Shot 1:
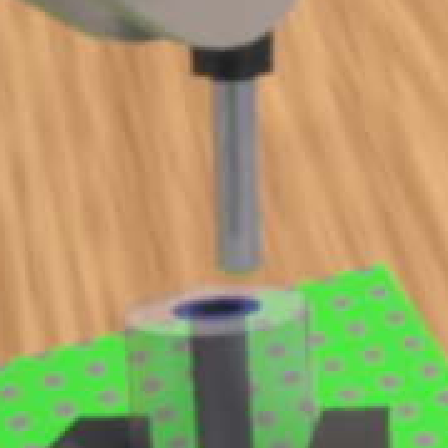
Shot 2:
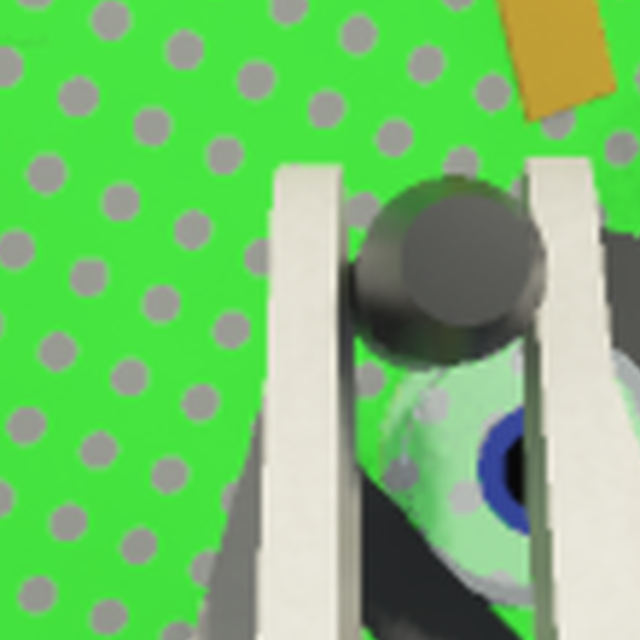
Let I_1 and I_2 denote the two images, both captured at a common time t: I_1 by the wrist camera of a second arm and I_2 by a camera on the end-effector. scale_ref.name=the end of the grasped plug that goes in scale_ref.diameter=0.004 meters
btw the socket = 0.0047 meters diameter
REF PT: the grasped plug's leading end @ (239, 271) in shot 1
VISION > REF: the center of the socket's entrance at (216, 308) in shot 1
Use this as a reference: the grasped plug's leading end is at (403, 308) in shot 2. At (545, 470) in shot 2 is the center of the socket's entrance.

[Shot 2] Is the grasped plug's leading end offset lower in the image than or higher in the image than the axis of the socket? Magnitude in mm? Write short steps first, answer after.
Tip at (403, 308), socket at (545, 470)
Gap along the axis ≈ 0.1 mm
Pushed straight in, it lands at (403, 308)
Its miss has a component of 161.2 px toward the top of the picture
Scale that way ≈ 18.34 px/mm
Offset = 161.2 / 18.34 = 8.8 mm
Answer: higher, 8.8 mm
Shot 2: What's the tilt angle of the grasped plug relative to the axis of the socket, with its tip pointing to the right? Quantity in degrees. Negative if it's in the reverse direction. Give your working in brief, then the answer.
Tip at (403, 308)
50 mm back along its center line: (462, 262)
If it were straight, that would be at (417, 267)
The difference has a component of 45.7 px to the right
At about 27.53 px/mm, that's 45.7 / 27.53 = 1.7 mm
Its tail end leans asin(1.7 / 50) = 2° that way, so its tip points to the left
Answer: -2
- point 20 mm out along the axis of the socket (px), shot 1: (202, 68)
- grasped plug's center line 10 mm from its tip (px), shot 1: (235, 161)
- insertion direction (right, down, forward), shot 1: [0.03, 0.98, 0.19]
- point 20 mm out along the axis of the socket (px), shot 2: (571, 482)
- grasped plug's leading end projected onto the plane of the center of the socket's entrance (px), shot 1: (239, 272)
